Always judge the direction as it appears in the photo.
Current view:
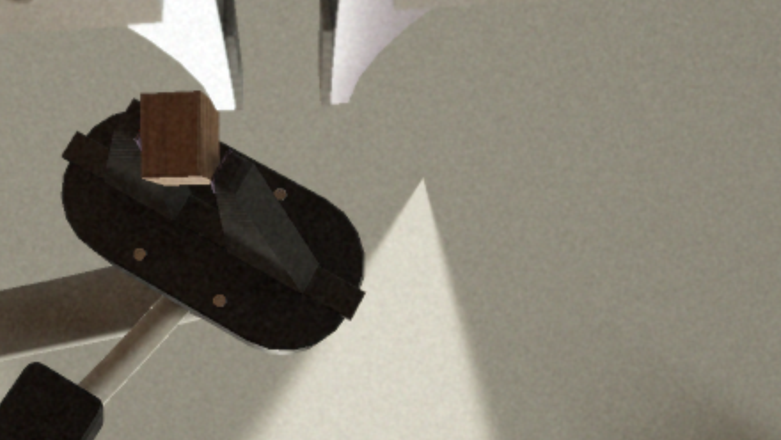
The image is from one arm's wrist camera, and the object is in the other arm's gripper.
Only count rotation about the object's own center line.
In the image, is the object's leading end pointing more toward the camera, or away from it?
toward

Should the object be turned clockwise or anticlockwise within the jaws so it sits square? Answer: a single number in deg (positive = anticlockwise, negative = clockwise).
-30
